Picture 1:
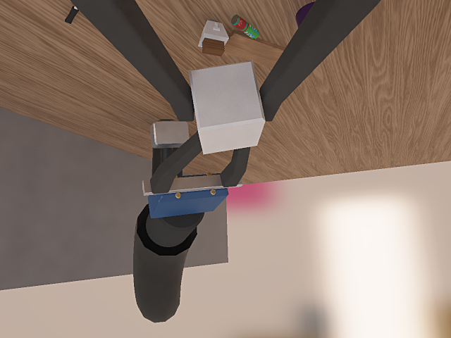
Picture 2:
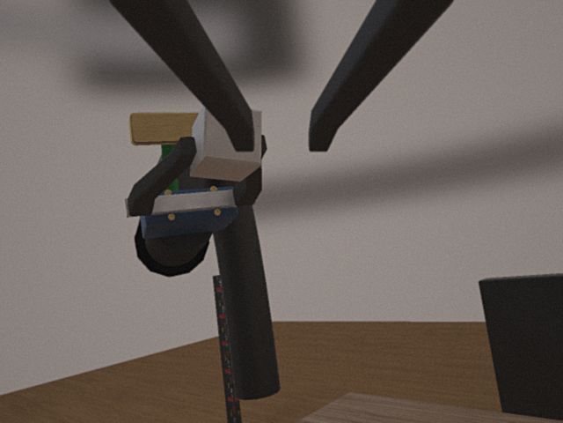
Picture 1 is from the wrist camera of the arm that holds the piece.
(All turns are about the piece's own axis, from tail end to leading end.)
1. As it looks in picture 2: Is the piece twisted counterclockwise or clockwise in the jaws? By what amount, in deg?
Clockwise, 9.7°
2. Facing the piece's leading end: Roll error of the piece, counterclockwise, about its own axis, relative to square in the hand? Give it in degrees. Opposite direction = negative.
-9.7
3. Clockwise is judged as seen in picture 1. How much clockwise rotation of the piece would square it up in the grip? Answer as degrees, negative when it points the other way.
9.7
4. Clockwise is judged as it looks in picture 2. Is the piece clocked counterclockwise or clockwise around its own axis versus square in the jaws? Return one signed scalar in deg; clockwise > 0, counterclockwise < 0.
9.7
